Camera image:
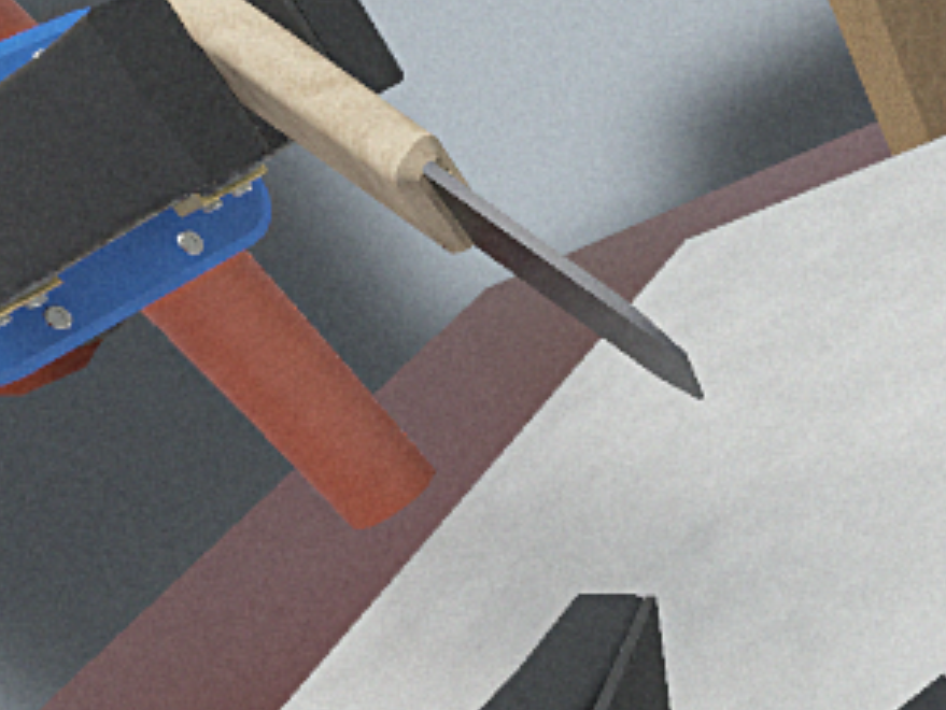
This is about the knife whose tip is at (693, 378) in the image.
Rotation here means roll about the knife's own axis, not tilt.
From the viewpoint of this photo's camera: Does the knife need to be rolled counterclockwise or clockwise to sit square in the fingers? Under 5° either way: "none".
clockwise

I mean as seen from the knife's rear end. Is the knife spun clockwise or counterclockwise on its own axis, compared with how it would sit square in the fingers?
clockwise

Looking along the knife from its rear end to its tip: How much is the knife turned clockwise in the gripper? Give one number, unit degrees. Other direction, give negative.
24.4

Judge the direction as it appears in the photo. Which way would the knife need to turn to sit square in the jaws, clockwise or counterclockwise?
clockwise
